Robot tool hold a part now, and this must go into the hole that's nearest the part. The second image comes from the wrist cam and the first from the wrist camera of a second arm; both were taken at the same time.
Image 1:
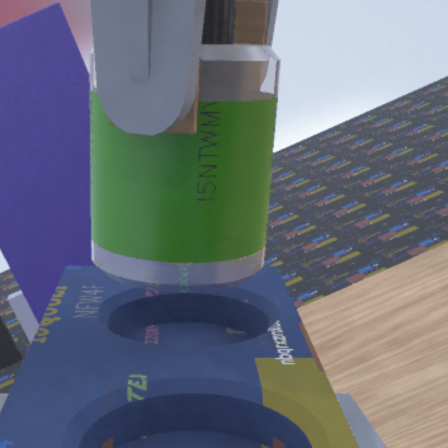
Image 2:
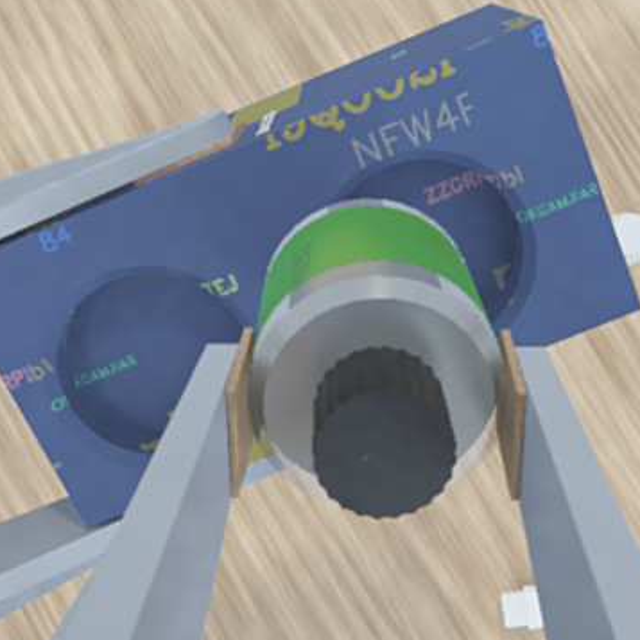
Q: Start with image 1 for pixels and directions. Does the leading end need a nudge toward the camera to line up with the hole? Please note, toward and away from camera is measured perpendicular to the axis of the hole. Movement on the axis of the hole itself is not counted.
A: No

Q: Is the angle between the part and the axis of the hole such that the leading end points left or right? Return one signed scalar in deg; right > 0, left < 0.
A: -2

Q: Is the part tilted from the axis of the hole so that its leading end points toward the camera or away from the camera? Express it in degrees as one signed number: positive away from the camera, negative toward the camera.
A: 0
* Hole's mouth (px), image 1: (188, 310)
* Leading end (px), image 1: (177, 267)
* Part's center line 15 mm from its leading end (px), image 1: (180, 187)
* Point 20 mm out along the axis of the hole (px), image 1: (189, 215)
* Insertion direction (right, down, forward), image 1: [0.00, 0.92, 0.39]
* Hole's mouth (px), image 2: (425, 261)
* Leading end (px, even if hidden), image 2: (367, 294)
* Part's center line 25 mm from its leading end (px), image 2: (374, 359)
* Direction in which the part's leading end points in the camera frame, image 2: [-0.05, -0.34, 0.94]
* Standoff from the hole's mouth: 12 mm
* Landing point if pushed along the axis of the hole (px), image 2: (364, 271)
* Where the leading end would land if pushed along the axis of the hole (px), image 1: (177, 329)

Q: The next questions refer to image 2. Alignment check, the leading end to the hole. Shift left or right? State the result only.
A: Right

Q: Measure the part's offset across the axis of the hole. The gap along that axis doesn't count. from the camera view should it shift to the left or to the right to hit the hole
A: to the right
